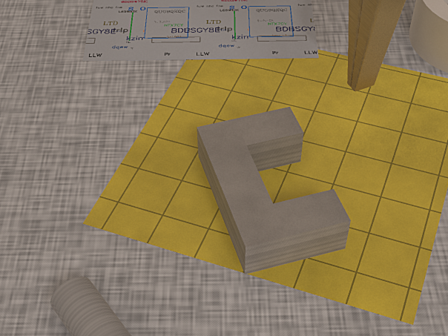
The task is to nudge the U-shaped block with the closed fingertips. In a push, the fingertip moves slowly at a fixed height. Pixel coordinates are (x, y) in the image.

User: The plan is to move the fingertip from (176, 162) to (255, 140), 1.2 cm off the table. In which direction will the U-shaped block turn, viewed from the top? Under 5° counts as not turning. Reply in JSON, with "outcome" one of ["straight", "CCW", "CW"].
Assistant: {"outcome": "CW"}
